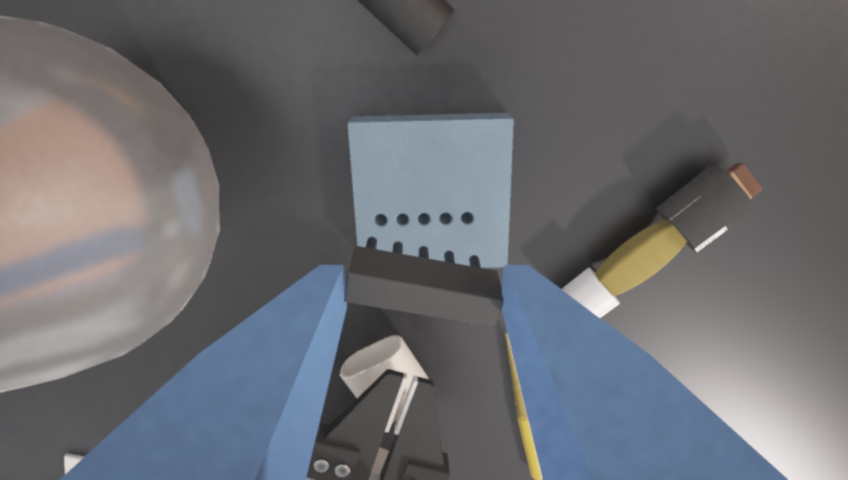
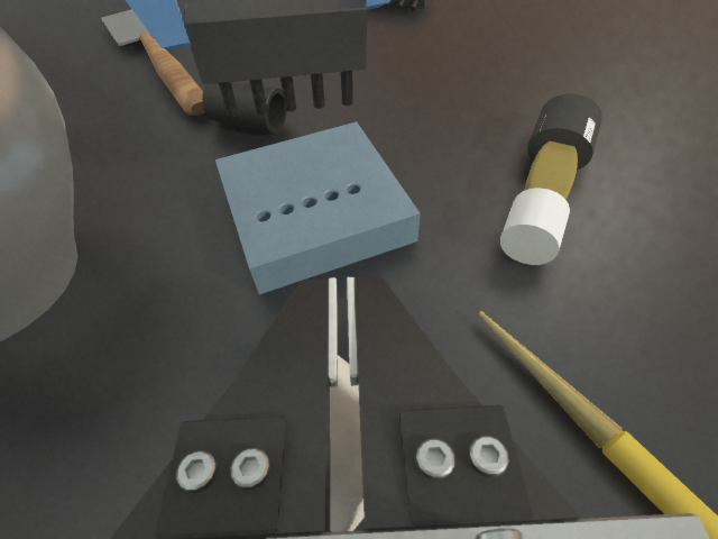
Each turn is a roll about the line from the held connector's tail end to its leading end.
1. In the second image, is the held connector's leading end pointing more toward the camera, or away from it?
away
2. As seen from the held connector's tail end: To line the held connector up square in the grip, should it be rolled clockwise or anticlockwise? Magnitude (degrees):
anticlockwise, 12°
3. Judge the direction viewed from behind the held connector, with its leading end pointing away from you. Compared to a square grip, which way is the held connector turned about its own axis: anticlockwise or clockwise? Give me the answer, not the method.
clockwise
